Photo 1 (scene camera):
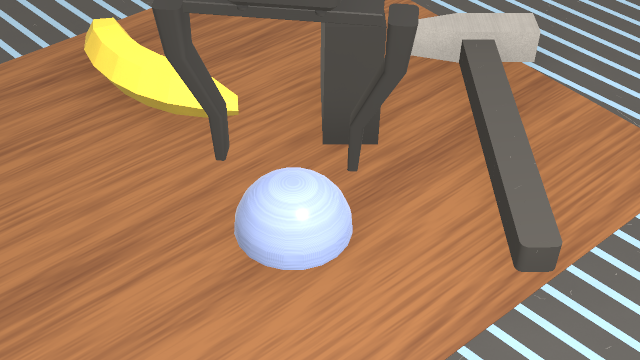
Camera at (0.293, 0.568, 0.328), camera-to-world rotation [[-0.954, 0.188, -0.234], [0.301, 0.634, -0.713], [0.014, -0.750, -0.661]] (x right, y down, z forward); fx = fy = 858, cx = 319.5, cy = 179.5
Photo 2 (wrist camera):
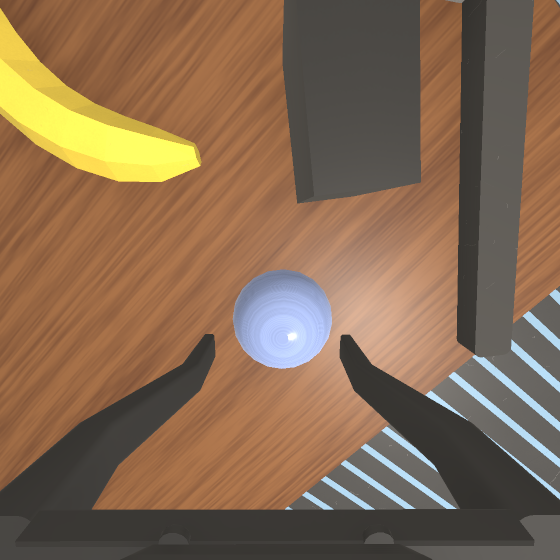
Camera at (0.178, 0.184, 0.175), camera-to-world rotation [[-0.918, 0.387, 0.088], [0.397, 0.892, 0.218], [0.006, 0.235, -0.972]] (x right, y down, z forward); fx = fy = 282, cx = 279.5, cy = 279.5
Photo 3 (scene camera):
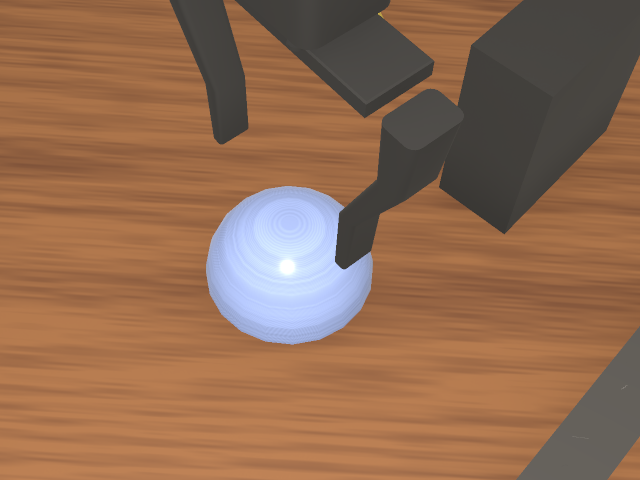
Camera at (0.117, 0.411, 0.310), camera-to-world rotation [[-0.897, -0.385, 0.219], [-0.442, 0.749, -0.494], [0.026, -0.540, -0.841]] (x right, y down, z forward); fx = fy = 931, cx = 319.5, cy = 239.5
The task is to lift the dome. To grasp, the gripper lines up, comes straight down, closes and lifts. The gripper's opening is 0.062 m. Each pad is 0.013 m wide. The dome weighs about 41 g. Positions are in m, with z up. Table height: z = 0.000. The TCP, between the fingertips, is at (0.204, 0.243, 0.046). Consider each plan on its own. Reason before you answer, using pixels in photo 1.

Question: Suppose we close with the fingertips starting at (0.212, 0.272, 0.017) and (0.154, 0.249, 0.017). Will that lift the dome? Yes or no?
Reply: Open fingertips: (289, 239) and (380, 188)
Their height above the table: 0.017 m
Way in: a finger hits the dome at (281, 226).
Answer: No

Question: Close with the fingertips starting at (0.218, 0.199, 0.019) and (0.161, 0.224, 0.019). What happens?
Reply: Open fingertips: (243, 152) and (352, 160)
Their height above the table: 0.019 m
Way in: clear.
Between the pads: nothing. They close 0.005 m to the side of it.
Answer: The fingers miss it, and close on air.

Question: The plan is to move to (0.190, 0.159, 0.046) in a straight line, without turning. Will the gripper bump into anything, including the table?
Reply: Path of the gripper's tip: (287, 157) to (272, 64)
Height above the table: 0.046 m to 0.046 m
After 0.066 m, a finger hits the box at (332, 81).
Answer: Yes
